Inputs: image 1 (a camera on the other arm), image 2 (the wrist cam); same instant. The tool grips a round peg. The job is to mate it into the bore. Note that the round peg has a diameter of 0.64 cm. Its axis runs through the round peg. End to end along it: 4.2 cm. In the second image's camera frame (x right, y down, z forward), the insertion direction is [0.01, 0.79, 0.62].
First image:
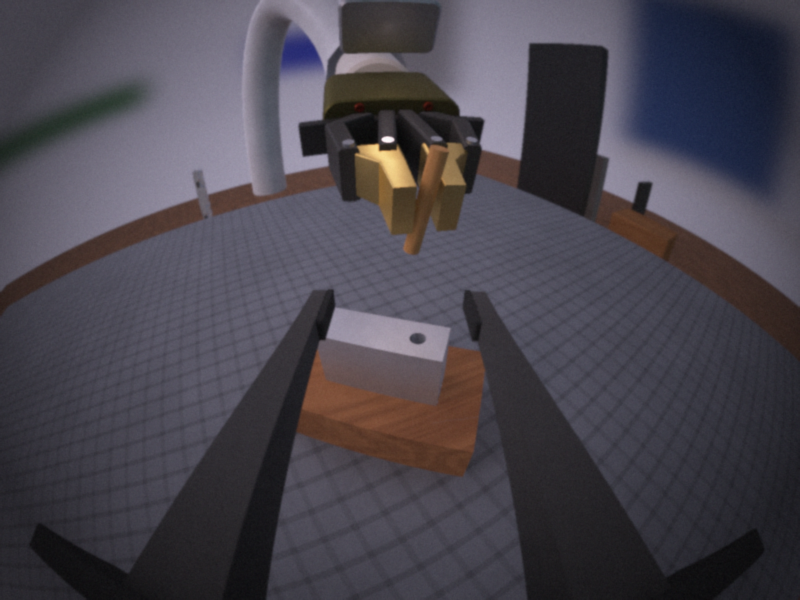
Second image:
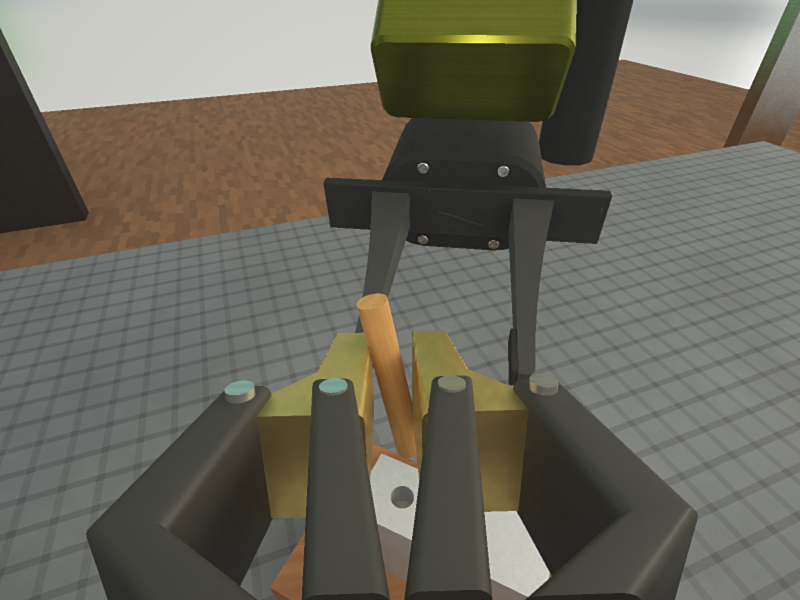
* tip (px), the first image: (411, 249)
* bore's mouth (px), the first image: (417, 338)
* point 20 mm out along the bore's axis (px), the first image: (419, 302)
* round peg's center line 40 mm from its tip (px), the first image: (438, 153)
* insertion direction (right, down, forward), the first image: [0.01, 0.80, 0.60]
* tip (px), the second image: (409, 447)
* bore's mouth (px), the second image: (402, 497)
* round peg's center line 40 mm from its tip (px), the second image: (373, 308)
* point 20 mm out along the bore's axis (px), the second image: (402, 461)
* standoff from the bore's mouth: 0.039 m
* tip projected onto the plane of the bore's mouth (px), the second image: (408, 524)
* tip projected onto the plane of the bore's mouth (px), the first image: (410, 326)
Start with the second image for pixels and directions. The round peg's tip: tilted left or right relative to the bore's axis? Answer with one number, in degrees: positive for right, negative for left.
10.9
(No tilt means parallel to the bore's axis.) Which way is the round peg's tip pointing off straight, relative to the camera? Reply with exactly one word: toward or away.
toward
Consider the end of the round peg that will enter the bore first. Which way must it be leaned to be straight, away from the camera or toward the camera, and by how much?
Away from the camera, 9.2°
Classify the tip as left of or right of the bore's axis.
right
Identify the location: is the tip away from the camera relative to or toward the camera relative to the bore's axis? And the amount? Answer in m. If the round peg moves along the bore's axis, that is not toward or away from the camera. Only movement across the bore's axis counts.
toward, 0.008 m
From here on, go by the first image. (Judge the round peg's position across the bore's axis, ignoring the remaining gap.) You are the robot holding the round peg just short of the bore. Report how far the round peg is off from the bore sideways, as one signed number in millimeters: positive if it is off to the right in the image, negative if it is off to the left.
-4 mm
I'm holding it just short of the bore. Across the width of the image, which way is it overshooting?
To the left.
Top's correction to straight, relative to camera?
6.9° away from the camera.
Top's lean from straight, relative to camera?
6.9° toward the camera.
